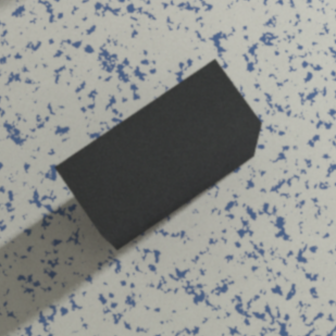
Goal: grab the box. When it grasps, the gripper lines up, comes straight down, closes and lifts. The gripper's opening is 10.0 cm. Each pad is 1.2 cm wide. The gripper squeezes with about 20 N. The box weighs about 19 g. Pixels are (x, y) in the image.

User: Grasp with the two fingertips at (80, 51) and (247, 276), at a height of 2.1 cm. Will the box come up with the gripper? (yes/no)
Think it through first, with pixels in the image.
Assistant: Way in: clear.
The fingers overlap it by 2.4 cm from their tips.
Width at the pads: 2.6 cm
Once gripped, the pads press on it head-on.
Weight: about 19 g
Center of mass: (162, 161), 0.0 cm horizontally from the middle of where it's gripped
The pads can hold that.
Answer: yes
